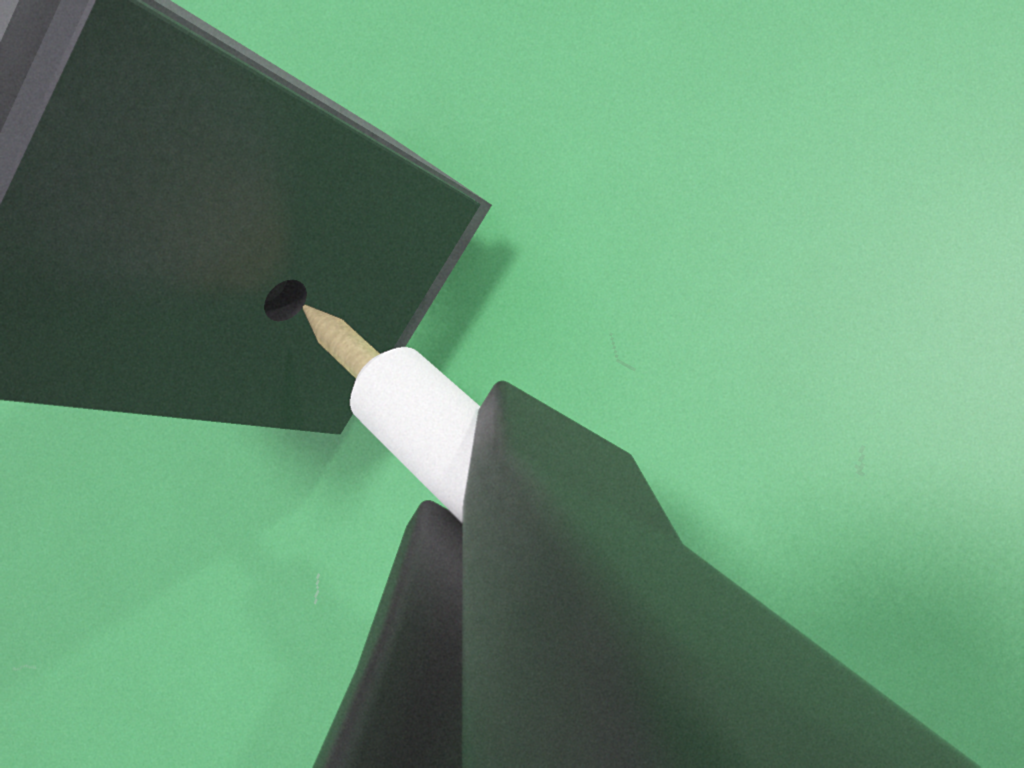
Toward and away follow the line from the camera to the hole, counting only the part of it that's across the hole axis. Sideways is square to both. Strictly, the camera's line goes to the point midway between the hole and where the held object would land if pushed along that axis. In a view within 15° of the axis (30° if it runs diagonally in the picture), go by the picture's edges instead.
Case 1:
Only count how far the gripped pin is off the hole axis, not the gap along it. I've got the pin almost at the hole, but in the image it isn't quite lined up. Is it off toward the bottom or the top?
top

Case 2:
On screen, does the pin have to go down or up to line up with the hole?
Down

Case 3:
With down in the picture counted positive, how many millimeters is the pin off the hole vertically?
-1.3 mm

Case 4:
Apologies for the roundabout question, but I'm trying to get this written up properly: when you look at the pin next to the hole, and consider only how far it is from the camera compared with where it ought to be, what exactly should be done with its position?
Move it farther from the camera

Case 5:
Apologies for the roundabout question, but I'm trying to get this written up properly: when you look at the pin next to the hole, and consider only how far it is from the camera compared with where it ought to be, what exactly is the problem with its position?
It's too close to the camera
